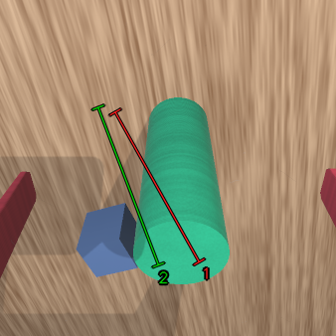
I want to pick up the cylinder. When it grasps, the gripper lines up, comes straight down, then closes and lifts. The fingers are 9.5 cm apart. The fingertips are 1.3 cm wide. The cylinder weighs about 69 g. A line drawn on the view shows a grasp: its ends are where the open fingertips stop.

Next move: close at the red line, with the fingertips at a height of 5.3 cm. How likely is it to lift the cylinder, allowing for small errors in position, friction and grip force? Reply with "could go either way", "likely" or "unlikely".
likely
